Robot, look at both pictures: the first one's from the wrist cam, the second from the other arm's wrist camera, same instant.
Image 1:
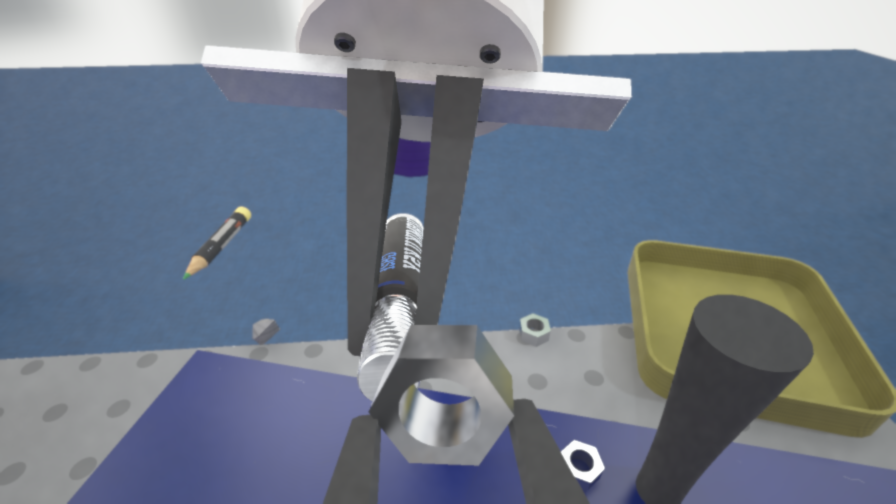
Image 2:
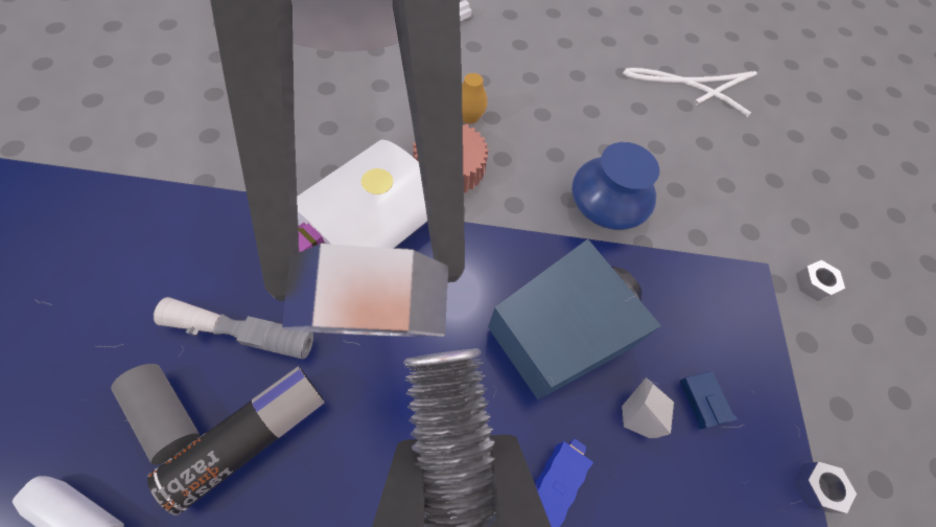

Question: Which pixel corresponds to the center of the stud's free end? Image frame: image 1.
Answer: (388, 380)
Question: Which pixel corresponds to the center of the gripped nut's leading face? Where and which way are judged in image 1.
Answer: (446, 373)
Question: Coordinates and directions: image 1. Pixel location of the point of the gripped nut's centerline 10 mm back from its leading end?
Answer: (439, 412)
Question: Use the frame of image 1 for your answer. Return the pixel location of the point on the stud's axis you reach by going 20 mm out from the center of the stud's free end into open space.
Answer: (380, 464)
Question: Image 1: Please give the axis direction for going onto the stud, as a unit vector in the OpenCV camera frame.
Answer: [-0.07, -0.31, 0.95]
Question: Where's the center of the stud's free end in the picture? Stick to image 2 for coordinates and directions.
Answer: (442, 353)
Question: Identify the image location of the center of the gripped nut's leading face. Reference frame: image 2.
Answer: (365, 333)
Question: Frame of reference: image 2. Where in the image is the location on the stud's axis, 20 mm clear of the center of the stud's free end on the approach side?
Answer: (426, 222)
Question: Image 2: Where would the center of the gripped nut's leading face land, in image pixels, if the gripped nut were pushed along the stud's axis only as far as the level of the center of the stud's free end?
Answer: (368, 365)
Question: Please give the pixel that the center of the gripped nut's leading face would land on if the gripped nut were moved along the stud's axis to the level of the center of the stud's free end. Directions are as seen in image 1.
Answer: (445, 360)
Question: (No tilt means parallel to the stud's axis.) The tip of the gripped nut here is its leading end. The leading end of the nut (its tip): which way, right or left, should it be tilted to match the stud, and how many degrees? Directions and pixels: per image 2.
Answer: Right, 10°
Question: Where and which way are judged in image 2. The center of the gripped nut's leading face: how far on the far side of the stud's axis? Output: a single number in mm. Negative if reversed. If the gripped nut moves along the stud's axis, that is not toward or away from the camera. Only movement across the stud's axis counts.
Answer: -3.5
